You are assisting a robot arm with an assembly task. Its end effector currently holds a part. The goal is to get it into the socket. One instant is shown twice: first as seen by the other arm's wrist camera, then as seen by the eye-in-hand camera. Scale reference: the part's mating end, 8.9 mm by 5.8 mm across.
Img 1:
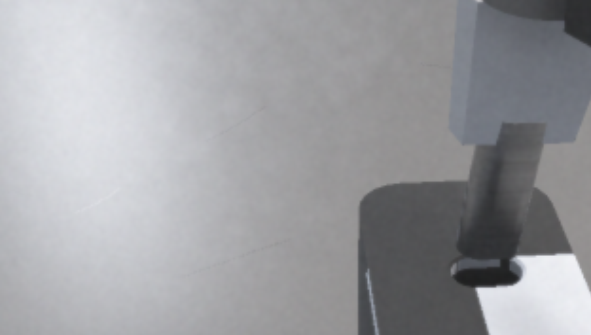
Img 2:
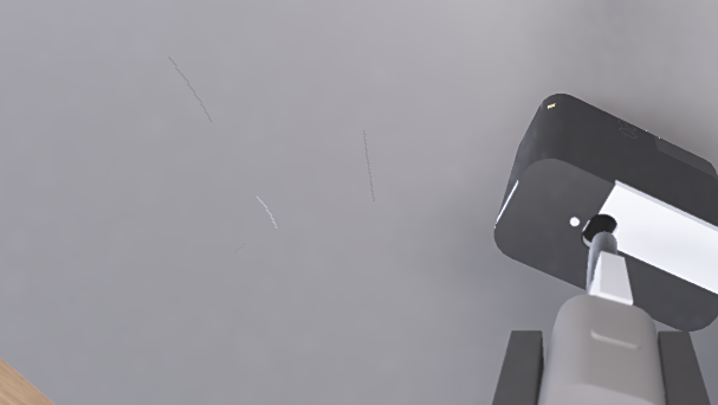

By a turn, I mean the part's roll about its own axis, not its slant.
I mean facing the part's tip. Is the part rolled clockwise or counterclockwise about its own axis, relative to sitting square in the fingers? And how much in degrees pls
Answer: counterclockwise, 16°
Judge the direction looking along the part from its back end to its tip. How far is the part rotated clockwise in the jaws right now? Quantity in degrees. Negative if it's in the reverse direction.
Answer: 16
